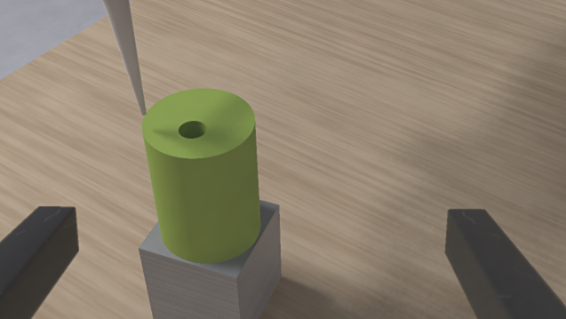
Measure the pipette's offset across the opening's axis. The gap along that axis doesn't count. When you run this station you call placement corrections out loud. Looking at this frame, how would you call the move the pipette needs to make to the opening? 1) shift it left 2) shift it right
2

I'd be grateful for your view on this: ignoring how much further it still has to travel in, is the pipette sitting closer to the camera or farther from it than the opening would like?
farther

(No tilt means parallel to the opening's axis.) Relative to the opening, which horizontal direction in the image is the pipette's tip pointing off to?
Right

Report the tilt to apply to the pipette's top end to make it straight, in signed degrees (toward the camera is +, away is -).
+4°
